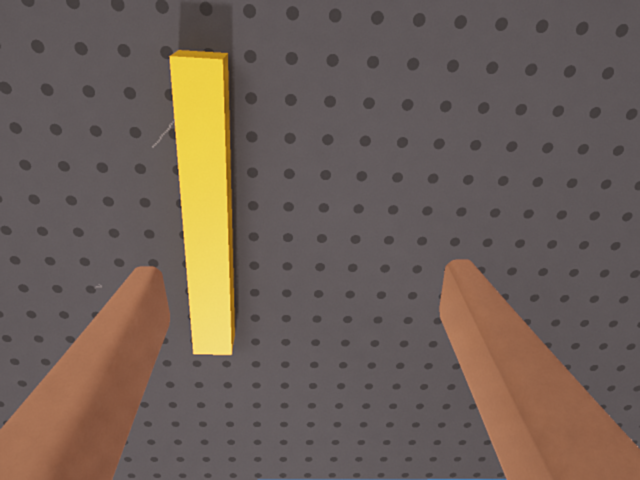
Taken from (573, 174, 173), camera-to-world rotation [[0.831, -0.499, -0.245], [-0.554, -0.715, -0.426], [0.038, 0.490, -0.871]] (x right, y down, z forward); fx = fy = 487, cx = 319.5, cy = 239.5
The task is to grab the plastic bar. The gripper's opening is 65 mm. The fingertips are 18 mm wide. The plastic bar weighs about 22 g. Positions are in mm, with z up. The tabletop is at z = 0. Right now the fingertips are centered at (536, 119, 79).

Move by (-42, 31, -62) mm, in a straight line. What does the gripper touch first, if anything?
Nothing
